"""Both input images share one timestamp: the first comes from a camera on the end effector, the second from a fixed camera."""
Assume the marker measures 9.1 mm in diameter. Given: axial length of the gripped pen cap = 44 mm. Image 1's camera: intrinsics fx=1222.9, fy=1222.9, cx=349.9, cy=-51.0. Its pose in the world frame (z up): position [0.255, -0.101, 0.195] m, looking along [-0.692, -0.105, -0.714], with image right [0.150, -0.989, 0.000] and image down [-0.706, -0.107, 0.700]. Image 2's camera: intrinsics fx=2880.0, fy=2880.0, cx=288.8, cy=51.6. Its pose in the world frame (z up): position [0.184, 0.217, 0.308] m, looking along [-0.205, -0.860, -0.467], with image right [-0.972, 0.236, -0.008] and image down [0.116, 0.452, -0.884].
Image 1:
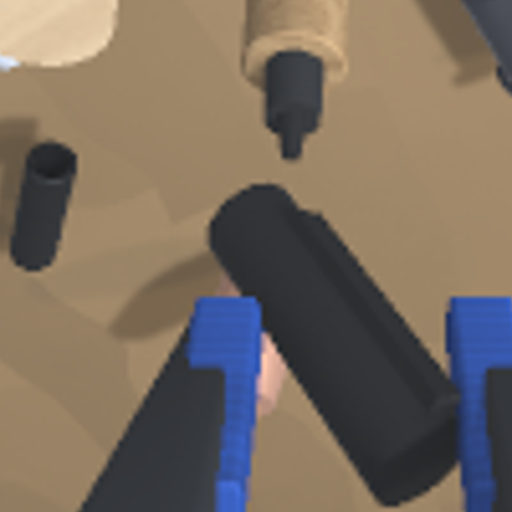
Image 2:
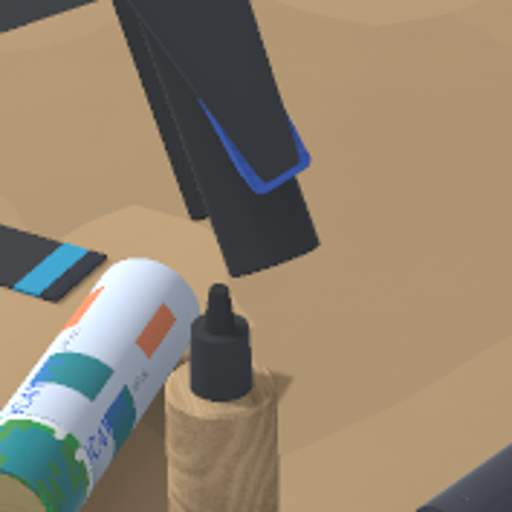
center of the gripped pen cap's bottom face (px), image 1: x=248, y=219
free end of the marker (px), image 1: x=290, y=156
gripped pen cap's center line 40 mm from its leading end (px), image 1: x=405, y=440
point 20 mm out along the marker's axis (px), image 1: x=285, y=284
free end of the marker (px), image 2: x=219, y=288
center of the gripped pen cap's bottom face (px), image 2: x=275, y=261
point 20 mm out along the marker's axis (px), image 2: x=216, y=163
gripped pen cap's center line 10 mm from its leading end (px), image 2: x=251, y=192
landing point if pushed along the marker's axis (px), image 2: x=276, y=300
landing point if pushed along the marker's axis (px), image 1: x=251, y=182

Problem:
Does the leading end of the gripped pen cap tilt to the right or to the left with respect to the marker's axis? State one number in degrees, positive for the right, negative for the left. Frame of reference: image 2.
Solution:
19

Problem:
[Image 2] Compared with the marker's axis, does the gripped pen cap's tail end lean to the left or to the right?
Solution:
left

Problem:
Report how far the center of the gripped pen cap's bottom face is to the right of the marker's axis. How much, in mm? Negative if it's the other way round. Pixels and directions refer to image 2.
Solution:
7.9

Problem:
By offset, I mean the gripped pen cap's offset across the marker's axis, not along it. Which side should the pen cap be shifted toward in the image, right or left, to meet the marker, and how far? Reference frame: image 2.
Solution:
Left, 7.9 mm

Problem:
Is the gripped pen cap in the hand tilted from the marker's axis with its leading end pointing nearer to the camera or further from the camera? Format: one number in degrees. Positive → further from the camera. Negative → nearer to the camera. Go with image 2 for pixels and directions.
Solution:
-27

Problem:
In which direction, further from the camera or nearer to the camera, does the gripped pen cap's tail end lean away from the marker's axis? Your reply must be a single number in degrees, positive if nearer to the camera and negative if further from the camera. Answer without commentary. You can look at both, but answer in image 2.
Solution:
-27

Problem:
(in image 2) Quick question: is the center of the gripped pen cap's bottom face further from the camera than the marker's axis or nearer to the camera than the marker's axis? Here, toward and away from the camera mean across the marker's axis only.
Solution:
nearer

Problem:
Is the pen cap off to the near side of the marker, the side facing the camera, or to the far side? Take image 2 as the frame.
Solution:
near
